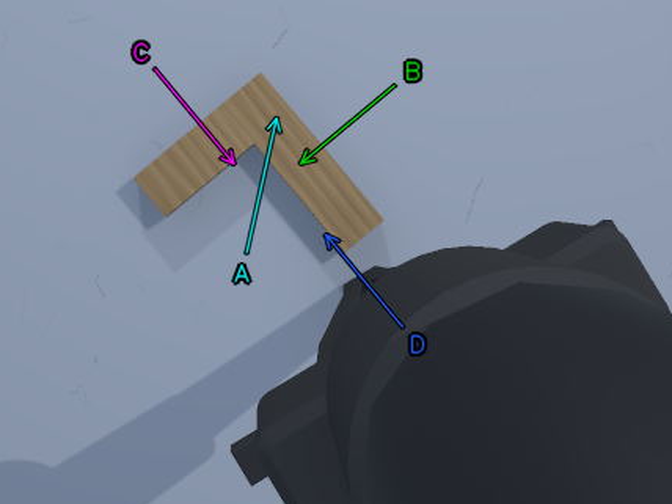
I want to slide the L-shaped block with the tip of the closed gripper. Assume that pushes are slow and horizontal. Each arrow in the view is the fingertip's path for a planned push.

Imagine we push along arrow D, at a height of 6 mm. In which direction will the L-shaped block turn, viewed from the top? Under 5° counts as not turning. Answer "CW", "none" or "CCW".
none
